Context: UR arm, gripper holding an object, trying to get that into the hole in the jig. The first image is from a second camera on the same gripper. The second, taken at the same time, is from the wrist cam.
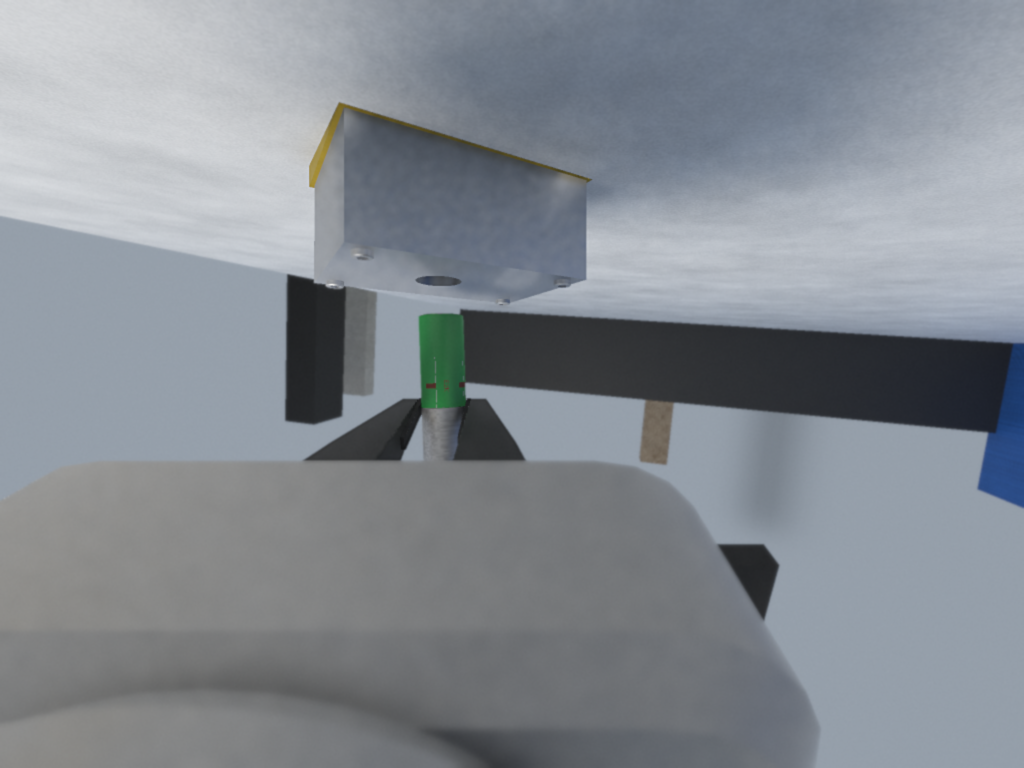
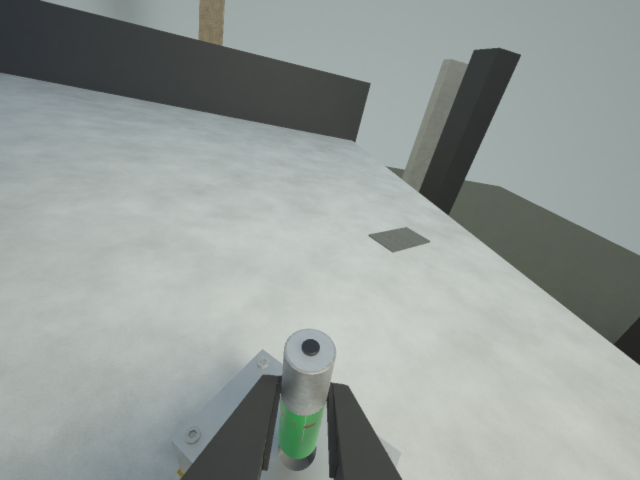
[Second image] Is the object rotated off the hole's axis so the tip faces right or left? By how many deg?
1.9 degrees right
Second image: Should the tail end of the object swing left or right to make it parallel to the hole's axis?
right
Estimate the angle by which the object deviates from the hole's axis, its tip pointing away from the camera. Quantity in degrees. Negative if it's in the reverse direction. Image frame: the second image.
-1.2
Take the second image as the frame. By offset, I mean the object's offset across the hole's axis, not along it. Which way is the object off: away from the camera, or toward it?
toward
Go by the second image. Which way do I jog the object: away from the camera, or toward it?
away
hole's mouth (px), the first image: (438, 281)
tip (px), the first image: (440, 315)
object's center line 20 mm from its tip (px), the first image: (442, 377)
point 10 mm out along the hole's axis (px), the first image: (438, 312)
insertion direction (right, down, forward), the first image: [0.00, -1.00, 0.00]
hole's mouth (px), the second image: (297, 447)
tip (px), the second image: (297, 436)
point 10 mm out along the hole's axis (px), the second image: (299, 436)
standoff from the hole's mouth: 11.2 mm
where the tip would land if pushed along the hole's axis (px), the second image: (295, 449)
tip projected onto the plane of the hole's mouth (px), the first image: (440, 280)
